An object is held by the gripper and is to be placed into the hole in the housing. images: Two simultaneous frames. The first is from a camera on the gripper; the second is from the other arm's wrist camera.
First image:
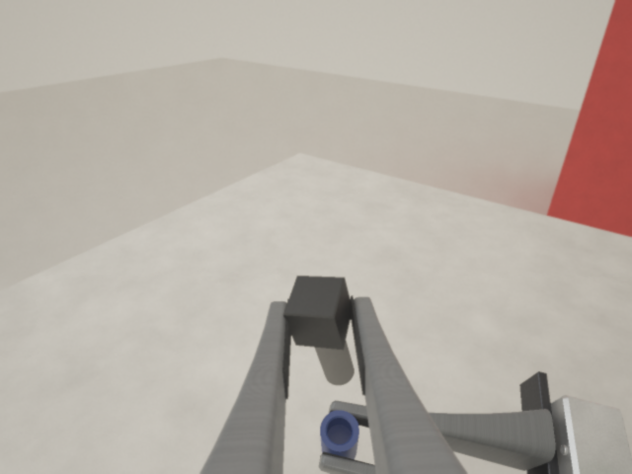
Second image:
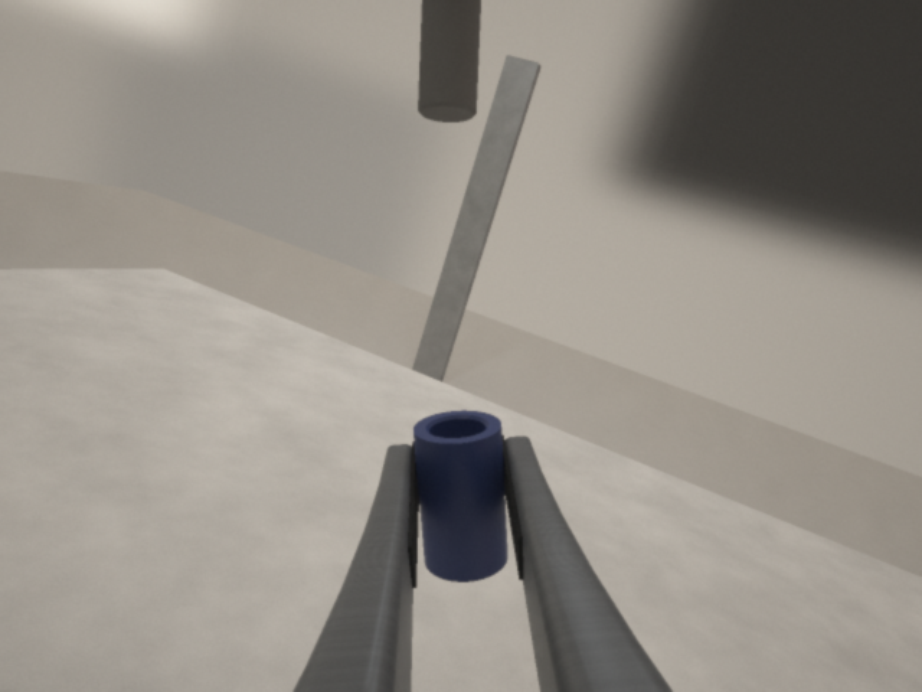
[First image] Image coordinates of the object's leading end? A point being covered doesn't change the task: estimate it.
[339, 372]
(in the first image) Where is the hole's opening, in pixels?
[339, 430]
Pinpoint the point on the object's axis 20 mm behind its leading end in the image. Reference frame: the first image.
[330, 344]
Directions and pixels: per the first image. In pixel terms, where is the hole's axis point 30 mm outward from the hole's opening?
[339, 410]
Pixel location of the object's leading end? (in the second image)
[447, 114]
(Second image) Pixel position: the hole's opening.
[457, 425]
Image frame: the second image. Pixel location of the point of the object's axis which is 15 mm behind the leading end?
[450, 41]
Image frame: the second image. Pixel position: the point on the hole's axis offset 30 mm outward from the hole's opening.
[448, 299]
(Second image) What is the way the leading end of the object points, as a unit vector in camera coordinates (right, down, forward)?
[-0.04, 1.00, 0.05]
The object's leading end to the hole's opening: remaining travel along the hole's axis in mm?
68.6 mm
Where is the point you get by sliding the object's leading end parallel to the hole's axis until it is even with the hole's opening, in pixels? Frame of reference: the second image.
[466, 424]
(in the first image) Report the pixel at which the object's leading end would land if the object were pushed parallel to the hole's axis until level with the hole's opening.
[339, 425]
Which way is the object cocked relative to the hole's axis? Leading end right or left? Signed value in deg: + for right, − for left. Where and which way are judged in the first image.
10
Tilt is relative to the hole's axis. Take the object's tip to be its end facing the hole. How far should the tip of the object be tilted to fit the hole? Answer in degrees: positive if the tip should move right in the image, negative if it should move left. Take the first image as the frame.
-10°
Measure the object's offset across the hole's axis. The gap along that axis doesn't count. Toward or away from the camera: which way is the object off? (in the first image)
Away from the camera
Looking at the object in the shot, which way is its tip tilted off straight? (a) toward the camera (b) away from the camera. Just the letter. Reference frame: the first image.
a
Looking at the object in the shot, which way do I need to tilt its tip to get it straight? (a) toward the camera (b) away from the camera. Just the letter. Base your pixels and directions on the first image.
b
